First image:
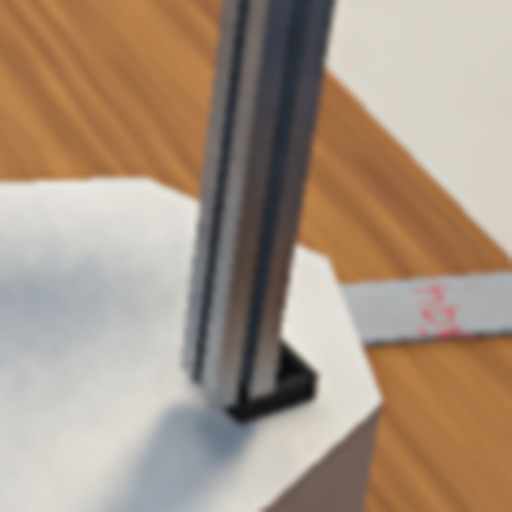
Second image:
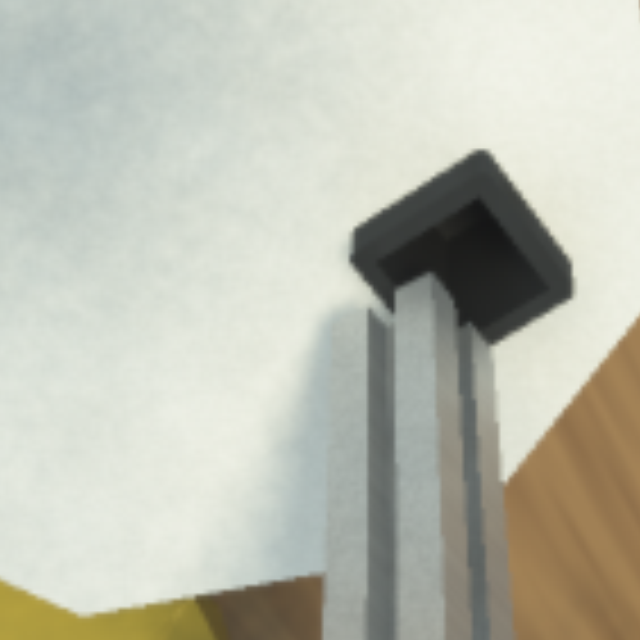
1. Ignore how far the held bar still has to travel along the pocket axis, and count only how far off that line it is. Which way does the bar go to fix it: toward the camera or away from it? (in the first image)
Away from the camera, 5.7 mm.

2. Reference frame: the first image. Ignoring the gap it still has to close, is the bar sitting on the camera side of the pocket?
Yes

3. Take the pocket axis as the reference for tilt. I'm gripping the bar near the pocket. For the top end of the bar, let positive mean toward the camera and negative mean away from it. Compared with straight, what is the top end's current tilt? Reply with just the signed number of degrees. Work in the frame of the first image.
6.2

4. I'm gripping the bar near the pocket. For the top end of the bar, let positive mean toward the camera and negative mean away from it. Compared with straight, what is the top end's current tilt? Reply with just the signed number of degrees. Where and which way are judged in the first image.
6.2

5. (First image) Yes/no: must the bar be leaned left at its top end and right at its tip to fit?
yes

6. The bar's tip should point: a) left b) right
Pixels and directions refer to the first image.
b

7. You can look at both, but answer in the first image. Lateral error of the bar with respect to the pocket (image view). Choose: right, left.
Left

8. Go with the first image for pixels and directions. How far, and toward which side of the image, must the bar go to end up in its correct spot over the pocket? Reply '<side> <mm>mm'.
right 4.1mm

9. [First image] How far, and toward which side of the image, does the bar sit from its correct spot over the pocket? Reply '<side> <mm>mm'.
left 4.1mm
